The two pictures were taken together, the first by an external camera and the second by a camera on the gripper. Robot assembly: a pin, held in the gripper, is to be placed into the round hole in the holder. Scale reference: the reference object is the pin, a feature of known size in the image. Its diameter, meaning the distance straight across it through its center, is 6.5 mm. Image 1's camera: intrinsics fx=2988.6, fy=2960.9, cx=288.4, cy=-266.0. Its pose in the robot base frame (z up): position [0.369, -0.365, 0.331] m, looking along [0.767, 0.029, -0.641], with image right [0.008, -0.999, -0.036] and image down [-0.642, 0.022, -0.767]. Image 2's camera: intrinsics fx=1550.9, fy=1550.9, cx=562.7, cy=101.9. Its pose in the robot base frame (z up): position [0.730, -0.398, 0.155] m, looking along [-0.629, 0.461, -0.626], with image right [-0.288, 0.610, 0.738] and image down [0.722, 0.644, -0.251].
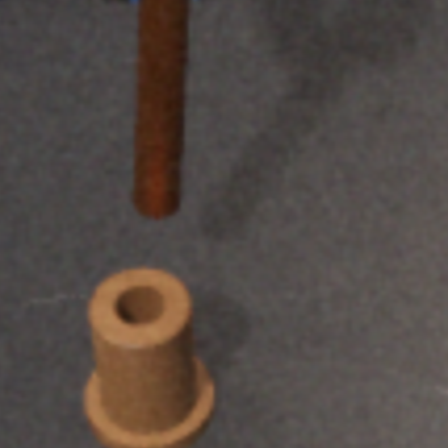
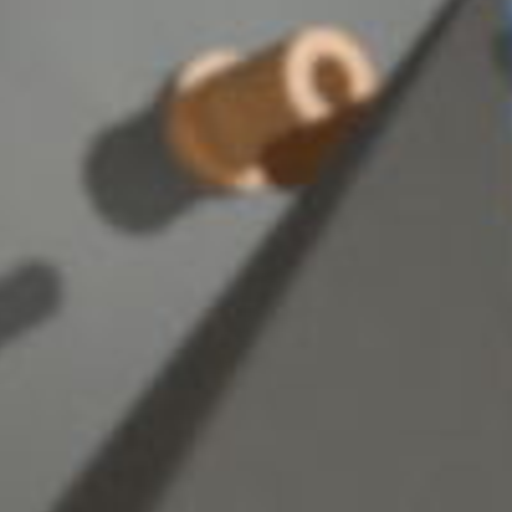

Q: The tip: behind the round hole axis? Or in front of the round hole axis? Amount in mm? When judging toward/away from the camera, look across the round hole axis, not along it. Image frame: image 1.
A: 15.3 mm behind

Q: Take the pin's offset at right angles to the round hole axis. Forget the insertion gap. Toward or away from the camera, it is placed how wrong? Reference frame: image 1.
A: Too far away from the camera

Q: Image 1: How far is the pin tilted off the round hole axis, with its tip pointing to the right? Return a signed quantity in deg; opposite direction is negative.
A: -5

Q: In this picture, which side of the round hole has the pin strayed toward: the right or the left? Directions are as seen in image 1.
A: It has strayed toward the right.

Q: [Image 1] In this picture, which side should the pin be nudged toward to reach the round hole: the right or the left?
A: It should be nudged toward the left.

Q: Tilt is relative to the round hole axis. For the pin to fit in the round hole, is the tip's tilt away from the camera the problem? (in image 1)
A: No

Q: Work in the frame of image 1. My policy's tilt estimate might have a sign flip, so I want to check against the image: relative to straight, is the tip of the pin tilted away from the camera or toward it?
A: The tip is tilted toward the camera.

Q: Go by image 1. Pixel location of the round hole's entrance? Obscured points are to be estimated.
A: (139, 305)

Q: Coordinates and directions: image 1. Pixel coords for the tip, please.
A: (156, 201)

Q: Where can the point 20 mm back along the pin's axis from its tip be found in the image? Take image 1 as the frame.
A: (160, 94)

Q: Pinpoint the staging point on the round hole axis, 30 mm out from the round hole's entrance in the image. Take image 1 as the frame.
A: (123, 152)

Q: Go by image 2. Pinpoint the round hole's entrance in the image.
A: (331, 80)

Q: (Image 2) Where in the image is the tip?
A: (283, 165)

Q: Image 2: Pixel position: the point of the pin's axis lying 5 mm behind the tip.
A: (308, 154)

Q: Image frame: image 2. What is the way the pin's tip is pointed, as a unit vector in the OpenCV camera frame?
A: [-0.66, 0.27, 0.70]

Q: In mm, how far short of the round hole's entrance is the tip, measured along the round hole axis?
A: 2.8 mm

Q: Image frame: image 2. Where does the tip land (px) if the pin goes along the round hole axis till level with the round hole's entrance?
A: (267, 171)

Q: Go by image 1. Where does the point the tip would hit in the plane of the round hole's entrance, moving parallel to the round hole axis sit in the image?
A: (158, 215)

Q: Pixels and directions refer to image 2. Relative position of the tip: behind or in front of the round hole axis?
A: In front

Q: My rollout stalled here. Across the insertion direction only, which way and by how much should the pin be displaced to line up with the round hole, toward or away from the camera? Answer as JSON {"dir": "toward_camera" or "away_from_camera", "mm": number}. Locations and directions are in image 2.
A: {"dir": "away_from_camera", "mm": 14.1}

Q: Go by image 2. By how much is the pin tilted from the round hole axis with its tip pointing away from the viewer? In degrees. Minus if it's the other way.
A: 5
